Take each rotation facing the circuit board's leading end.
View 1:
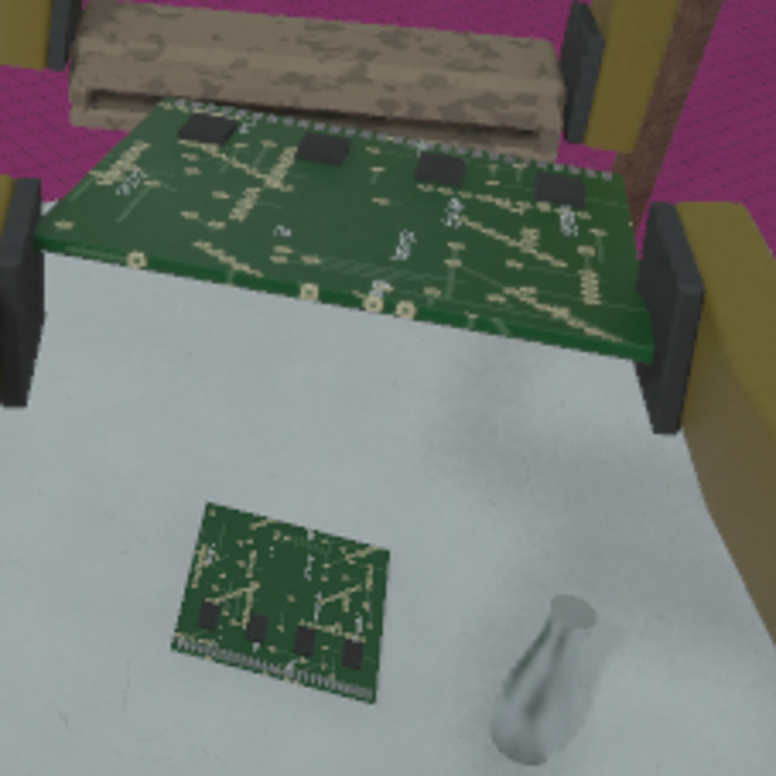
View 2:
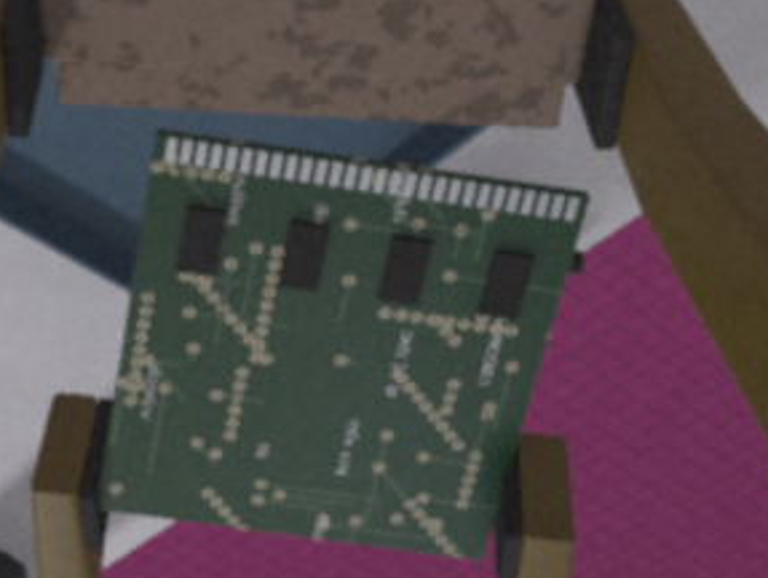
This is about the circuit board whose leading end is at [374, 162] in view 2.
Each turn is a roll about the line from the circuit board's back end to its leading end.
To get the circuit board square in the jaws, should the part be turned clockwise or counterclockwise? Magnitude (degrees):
clockwise, 6°
